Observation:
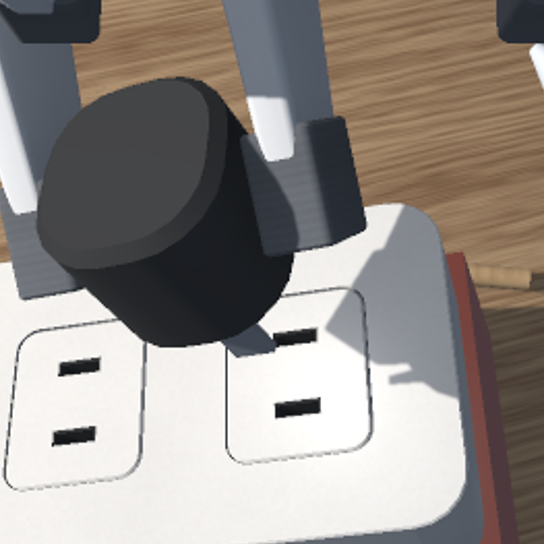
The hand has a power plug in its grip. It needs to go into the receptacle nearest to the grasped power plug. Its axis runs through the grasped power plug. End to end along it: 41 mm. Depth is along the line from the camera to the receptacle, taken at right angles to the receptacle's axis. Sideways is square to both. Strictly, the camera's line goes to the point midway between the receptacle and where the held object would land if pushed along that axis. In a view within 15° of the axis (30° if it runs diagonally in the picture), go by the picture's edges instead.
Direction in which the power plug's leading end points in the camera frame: [0.41, 0.54, 0.74]
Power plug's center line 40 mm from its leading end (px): [128, 166]
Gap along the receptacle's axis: 19.8 mm
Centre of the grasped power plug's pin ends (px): [260, 313]
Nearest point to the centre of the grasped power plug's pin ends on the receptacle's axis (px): [267, 312]
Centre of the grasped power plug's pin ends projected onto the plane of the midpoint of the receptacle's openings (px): [290, 372]
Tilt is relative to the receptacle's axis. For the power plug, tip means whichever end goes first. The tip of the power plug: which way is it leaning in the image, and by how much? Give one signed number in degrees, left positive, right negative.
-9.4°
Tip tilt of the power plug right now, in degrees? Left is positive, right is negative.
-9.4°
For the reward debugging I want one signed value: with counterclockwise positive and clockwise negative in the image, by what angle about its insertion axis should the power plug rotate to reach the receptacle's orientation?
5.1°
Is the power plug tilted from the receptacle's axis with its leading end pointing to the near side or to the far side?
Near side
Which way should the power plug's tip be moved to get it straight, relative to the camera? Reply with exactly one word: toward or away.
away
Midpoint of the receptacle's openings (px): [296, 372]
